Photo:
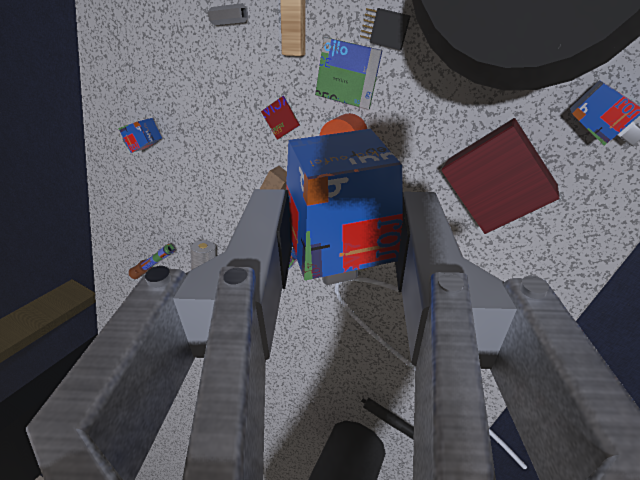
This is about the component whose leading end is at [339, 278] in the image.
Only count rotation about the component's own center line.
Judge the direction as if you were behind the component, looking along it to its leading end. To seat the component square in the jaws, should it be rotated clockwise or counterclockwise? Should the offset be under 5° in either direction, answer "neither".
clockwise
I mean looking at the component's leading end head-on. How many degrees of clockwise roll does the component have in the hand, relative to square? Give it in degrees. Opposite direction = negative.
19
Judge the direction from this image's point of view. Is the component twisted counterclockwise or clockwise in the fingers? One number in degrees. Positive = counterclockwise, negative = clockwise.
19
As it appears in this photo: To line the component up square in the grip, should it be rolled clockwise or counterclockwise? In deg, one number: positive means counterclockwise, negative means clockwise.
-19
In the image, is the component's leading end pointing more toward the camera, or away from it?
away
